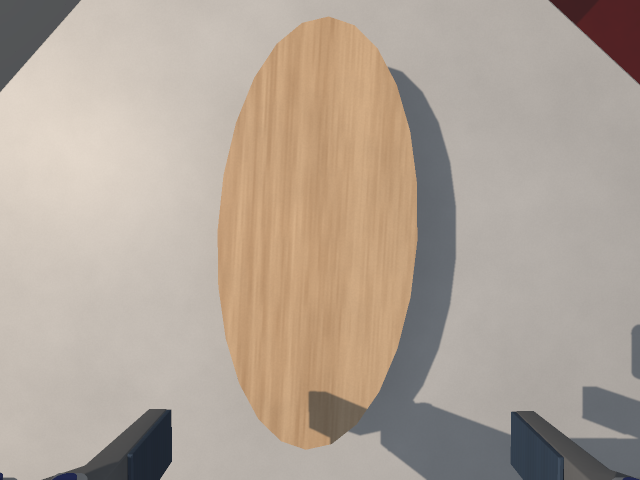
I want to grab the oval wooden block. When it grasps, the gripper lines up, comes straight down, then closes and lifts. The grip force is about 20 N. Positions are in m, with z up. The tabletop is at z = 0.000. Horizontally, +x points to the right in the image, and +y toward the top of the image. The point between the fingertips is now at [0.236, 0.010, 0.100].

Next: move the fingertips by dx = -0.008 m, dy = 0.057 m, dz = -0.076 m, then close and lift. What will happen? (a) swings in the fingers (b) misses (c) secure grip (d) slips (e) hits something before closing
c

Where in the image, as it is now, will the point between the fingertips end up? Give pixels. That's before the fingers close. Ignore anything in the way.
[318, 236]

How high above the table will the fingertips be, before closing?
0.023 m
